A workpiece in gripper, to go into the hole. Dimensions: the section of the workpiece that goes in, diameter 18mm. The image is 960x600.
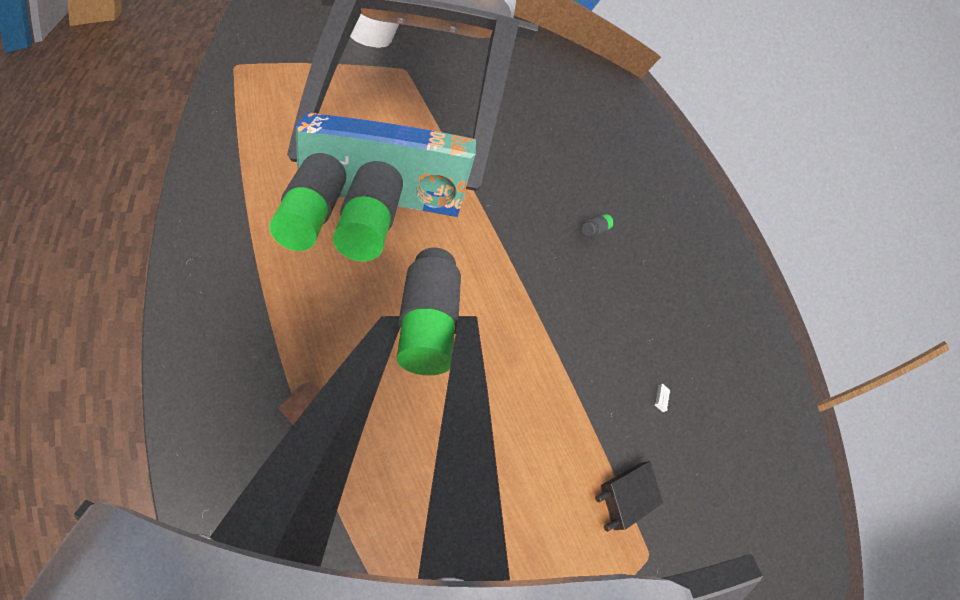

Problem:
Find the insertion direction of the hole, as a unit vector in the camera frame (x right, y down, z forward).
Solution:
[0.01, -0.77, 0.63]
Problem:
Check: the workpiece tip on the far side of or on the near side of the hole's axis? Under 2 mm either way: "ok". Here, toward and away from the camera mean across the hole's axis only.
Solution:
Far side
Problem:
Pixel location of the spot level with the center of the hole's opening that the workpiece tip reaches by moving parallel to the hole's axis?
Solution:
(440, 218)
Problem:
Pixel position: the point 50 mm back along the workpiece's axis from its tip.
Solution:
(424, 360)
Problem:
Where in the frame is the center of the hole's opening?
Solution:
(436, 191)
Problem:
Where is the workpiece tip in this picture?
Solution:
(435, 261)
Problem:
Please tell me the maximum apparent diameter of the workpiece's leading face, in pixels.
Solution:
39 px
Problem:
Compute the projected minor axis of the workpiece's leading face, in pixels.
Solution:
27 px
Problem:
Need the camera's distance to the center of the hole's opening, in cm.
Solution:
18.6 cm
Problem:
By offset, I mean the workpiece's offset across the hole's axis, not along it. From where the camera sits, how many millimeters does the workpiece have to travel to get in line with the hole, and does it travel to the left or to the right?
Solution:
4.1 mm, to the left
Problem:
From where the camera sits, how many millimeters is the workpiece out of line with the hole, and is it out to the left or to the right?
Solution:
4.1 mm, to the right
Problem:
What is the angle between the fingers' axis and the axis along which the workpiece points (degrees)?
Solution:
29.5°
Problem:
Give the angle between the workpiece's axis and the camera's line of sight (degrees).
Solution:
45.5°
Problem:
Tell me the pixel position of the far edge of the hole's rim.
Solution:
(434, 206)
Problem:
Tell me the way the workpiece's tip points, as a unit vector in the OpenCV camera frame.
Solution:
[0.01, -0.77, 0.64]
